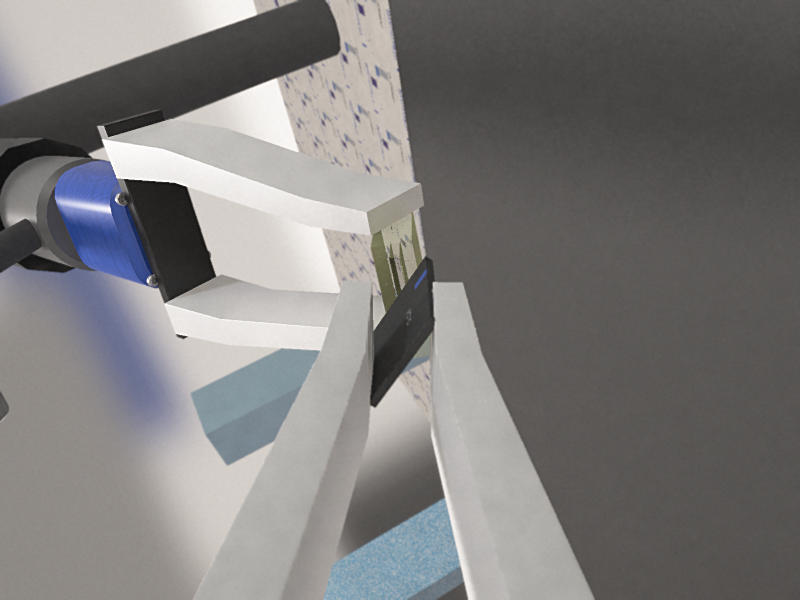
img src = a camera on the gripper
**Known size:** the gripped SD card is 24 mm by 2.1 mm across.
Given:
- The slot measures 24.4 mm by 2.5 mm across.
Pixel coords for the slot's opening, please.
(403, 303)

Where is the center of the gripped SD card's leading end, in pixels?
(402, 296)

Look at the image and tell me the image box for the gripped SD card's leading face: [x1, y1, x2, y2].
[373, 255, 432, 333]

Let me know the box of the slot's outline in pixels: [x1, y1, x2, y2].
[389, 257, 417, 346]

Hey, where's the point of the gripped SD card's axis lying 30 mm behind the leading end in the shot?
(401, 359)

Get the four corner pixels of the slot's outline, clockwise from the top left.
(389, 259), (399, 257), (417, 344), (408, 346)

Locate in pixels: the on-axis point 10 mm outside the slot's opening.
(403, 321)

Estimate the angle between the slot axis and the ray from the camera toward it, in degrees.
26°

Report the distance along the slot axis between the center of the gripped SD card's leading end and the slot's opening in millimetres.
0.3 mm

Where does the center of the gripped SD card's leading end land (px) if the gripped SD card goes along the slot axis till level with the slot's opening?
(402, 295)

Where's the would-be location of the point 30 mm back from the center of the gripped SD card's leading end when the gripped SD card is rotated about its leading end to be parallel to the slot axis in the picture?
(400, 358)

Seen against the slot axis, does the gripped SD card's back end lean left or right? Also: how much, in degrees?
0°

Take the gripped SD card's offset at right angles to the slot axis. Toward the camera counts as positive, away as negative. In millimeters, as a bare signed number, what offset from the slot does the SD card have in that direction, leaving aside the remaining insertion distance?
2.1

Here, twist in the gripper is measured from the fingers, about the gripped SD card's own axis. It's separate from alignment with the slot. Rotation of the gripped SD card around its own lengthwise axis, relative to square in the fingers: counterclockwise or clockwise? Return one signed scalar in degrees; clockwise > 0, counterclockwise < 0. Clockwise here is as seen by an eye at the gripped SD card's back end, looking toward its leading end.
+31

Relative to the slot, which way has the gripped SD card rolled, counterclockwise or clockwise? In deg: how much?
Clockwise, 43°

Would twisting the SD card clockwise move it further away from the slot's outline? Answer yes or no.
Yes

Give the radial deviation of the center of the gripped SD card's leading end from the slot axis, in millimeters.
2.2 mm
